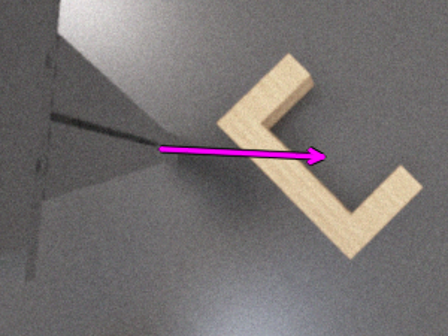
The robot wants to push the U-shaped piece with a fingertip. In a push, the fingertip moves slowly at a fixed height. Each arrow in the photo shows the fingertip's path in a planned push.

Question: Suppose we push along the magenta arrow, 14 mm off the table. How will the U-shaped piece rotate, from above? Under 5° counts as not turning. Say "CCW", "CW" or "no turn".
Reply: CW
